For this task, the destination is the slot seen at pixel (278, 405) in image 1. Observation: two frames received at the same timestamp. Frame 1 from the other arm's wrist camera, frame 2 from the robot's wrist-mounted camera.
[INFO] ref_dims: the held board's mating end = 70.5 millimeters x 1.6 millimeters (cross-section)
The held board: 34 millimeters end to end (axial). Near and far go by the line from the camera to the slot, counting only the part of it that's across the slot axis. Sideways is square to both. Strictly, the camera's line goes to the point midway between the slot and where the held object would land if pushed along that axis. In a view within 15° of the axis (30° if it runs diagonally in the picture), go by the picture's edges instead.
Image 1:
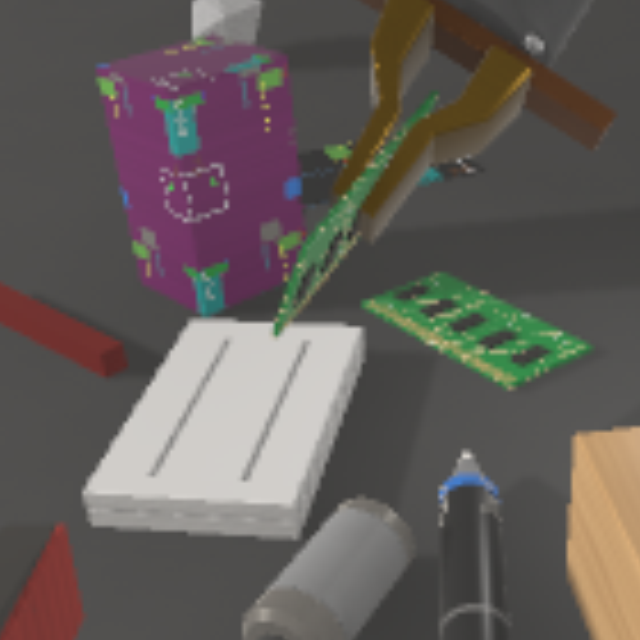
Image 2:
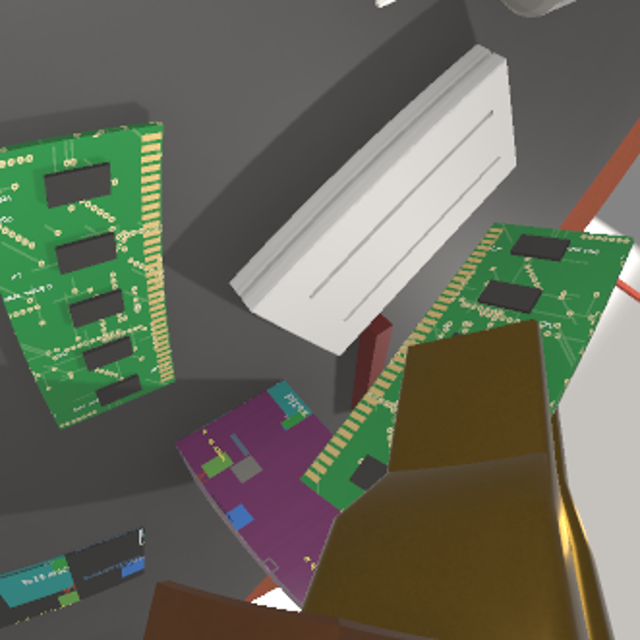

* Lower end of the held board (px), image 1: (338, 257)
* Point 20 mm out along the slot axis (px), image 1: (269, 339)
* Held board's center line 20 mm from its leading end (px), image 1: (359, 205)
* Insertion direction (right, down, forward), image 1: [0.03, 0.77, 0.64]
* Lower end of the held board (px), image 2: (409, 338)
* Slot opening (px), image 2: (405, 199)
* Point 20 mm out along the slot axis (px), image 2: (461, 243)
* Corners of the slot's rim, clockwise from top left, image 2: (490, 112), (490, 116), (314, 296), (311, 293)
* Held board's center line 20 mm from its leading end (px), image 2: (492, 365)
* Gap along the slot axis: 32 mm
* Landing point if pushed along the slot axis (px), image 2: (314, 247)
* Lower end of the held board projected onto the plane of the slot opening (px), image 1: (347, 361)
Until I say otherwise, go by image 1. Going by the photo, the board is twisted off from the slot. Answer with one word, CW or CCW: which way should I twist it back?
CCW
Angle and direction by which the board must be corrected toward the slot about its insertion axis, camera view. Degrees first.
15° counterclockwise
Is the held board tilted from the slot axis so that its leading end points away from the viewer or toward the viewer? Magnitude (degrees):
25° away
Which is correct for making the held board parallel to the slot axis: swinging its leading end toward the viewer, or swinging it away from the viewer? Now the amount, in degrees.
25° toward
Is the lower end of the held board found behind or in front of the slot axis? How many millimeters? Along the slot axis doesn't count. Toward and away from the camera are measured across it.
20 mm behind
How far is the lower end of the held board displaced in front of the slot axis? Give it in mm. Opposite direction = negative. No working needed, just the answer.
-20
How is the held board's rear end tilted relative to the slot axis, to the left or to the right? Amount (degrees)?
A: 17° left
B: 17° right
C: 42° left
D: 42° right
B
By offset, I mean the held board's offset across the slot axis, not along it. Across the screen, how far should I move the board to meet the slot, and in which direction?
20 mm to the left
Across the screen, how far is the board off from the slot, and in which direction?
20 mm to the right
